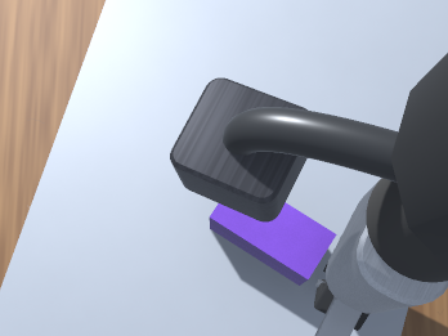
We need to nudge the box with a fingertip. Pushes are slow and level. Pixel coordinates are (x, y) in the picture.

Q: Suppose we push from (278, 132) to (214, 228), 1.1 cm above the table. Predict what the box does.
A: It slides, and turns counterclockwise by about 50° (seen from above).
